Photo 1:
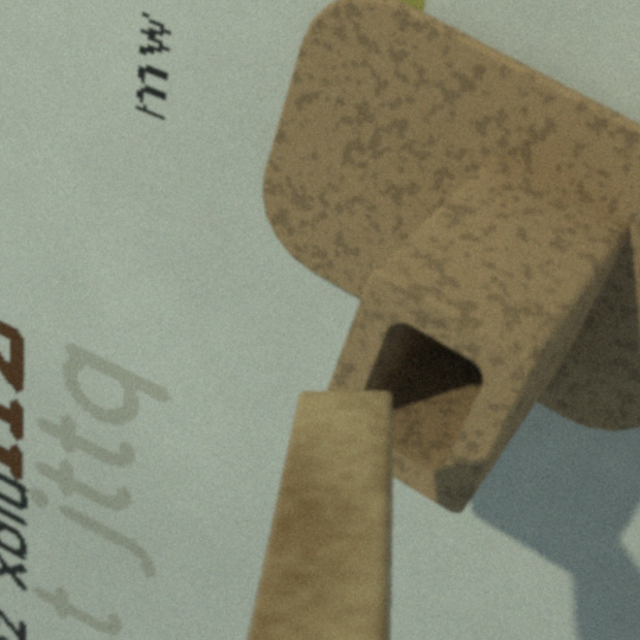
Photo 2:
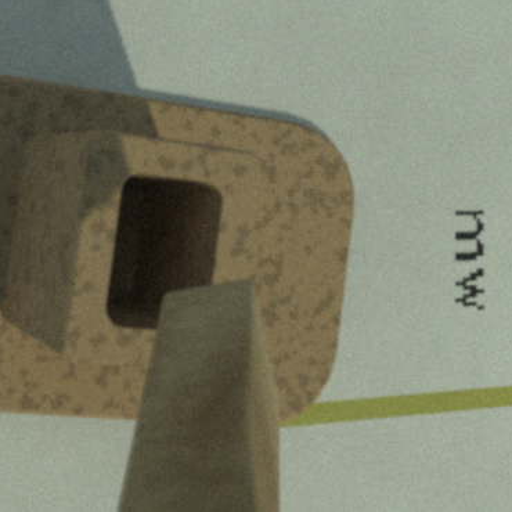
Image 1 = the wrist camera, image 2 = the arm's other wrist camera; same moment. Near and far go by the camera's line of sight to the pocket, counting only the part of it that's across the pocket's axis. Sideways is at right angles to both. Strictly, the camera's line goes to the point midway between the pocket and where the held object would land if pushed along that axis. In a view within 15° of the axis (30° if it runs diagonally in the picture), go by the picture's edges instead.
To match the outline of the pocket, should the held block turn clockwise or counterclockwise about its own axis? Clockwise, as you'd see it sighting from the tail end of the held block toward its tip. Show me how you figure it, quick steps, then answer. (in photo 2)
Across its tip, its midline runs from [177, 357] to [267, 342]
Matched to the pocket, that would run from [177, 342] to [267, 358]
So it's rolled about 22° counterclockwise
Answer: Clockwise

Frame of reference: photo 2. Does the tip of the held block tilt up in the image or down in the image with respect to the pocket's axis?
Up

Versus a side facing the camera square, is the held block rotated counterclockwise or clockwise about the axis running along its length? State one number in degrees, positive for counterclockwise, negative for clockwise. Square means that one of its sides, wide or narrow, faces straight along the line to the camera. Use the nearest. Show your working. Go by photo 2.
Across its tip, its midline runs from [177, 357] to [267, 342]
Square to the camera, that would run from [176, 346] to [267, 354]
So it's rolled about 16° counterclockwise
Answer: +16

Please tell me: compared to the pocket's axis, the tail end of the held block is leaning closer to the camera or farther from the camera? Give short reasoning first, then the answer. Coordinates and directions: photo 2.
Tip at [222, 350]
20 mm back along its center line: [212, 456]
If it were straight, that would be at [305, 383]
The difference has a component of 56.5 px closer to the camera
At about 10.97 px/mm, that's 56.5 / 10.97 = 5.2 mm
Its tail end leans asin(5.2 / 20) = 15° that way, so its tip points farther from the camera
Answer: Closer

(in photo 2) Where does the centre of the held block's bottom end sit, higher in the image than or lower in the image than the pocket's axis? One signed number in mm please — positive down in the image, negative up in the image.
+7.9

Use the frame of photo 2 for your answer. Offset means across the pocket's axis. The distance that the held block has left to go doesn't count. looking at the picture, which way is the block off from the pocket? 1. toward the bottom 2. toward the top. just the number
1
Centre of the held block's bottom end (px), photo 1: [346, 457]
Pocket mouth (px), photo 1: [416, 398]
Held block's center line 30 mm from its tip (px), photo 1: [328, 629]
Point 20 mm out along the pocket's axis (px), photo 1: [333, 499]
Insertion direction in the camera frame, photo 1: [0.43, -0.43, 0.79]
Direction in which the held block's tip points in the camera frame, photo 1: [0.00, -0.28, 0.96]
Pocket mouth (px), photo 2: [165, 253]
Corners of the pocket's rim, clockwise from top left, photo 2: [124, 170], [225, 184], [205, 334], [102, 325]
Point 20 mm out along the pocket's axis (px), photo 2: [226, 267]
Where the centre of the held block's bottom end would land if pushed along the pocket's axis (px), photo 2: [155, 323]
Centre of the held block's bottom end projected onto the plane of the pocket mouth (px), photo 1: [439, 347]

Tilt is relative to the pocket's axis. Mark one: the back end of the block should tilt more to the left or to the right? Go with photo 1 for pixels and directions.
left

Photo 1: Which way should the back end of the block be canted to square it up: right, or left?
It should be canted left.
